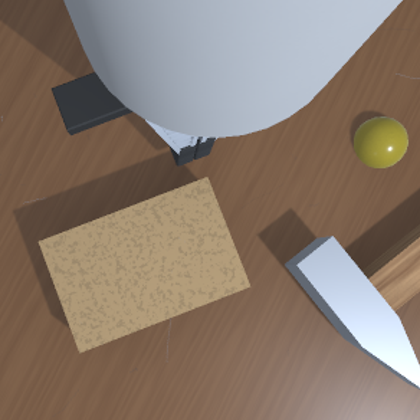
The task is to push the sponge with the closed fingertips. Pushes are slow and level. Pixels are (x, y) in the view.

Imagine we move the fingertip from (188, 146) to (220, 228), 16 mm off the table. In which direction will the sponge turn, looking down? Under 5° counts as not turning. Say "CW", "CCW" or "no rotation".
CW

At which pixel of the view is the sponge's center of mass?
(145, 263)

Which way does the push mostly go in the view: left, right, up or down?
down
